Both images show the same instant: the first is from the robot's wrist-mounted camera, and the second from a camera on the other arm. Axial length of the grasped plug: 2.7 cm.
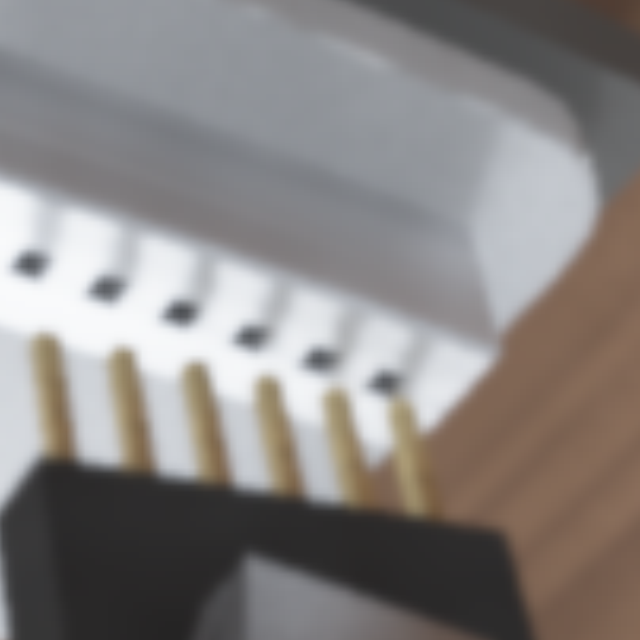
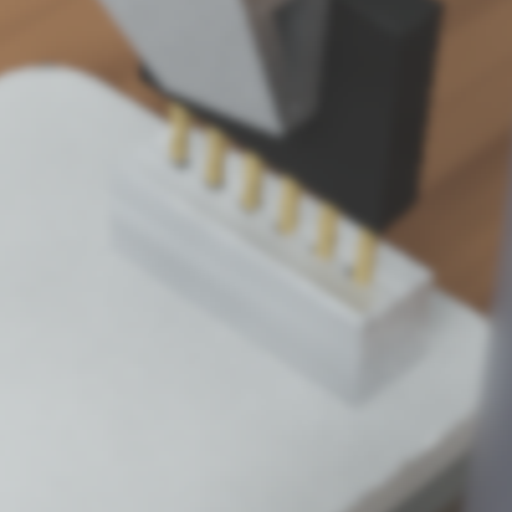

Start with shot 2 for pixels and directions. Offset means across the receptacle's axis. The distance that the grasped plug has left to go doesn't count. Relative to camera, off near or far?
Near

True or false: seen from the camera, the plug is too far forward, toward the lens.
True

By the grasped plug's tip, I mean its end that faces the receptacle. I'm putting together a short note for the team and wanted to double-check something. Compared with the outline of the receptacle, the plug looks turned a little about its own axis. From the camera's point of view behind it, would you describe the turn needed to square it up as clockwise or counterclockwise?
Clockwise

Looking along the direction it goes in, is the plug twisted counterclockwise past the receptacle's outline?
Yes.

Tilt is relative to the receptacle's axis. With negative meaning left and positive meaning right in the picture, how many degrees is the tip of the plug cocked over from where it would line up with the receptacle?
-2°

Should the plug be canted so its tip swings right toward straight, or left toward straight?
Right

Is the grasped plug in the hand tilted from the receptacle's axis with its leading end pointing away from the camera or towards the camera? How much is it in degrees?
away, 7°

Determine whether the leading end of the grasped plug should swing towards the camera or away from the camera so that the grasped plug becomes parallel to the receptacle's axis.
towards
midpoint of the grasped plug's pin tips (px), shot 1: (230, 372)
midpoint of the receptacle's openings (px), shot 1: (215, 327)
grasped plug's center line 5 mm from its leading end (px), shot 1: (249, 467)
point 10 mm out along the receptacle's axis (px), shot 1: (240, 508)
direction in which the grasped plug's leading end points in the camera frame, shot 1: [-0.17, -0.87, 0.46]
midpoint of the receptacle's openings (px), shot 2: (267, 214)
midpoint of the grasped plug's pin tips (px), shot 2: (269, 216)
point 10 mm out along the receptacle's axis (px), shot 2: (270, 106)
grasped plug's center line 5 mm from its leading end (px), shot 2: (273, 168)
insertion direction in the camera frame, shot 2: [-0.01, 0.81, 0.58]
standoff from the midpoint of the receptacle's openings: 1 mm
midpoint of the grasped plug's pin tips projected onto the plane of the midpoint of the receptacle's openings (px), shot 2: (269, 229)
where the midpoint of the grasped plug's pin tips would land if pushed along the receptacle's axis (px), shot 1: (227, 352)
